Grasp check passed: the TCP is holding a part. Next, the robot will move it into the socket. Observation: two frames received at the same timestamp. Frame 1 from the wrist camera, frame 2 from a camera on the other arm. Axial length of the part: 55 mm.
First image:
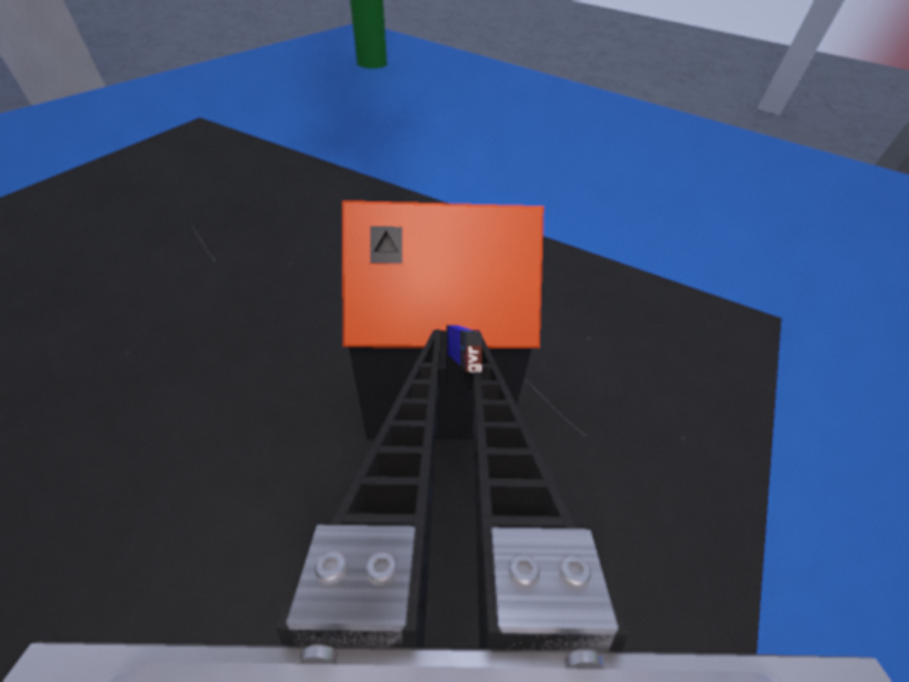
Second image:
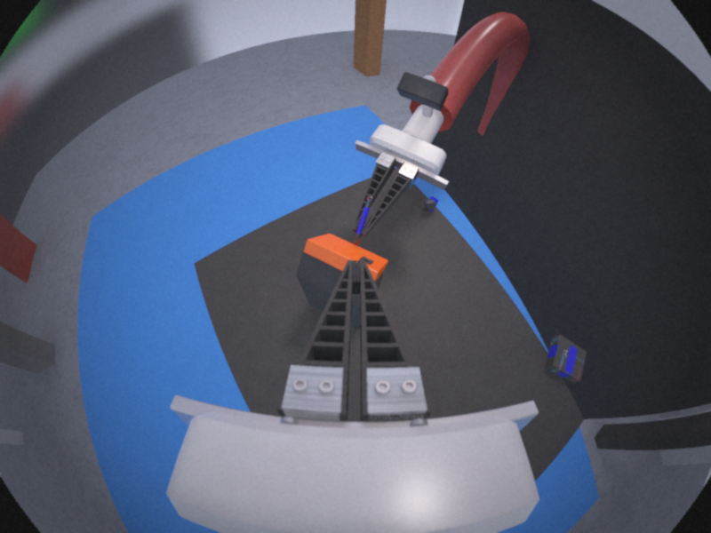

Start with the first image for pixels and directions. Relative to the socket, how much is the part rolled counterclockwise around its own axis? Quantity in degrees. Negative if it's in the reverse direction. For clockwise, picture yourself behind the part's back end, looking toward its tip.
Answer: 0.0
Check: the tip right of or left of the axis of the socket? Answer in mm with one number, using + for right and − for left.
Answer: +23
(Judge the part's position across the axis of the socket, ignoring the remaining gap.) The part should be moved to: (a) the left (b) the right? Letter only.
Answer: a
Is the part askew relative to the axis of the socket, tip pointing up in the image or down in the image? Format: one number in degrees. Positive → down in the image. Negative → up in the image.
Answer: +0.3
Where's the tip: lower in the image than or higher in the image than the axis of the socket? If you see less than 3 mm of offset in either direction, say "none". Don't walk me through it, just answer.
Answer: lower
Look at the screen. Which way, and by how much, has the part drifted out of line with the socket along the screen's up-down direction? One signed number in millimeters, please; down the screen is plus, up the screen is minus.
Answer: +34 mm
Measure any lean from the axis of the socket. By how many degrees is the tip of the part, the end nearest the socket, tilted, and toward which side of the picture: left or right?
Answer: 4.1° to the left
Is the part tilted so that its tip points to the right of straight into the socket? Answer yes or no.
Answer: no
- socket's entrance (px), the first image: (386,244)
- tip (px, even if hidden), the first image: (449,337)
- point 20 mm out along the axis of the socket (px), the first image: (380,236)
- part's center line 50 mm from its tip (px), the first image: (470,350)
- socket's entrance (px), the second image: (366,259)
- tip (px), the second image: (355,244)
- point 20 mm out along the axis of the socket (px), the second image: (374,241)
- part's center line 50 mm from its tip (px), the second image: (369,201)
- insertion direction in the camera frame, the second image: [-0.36, 0.88, 0.32]
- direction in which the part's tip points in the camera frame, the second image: [-0.29, 0.90, 0.31]
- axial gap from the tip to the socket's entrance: 0 mm
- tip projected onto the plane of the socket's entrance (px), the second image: (355,244)
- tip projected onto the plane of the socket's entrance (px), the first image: (449,337)
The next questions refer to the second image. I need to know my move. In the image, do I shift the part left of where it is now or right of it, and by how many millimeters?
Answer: Right of it, 17 mm
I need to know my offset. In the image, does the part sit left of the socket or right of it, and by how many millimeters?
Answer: Left of it, 17 mm
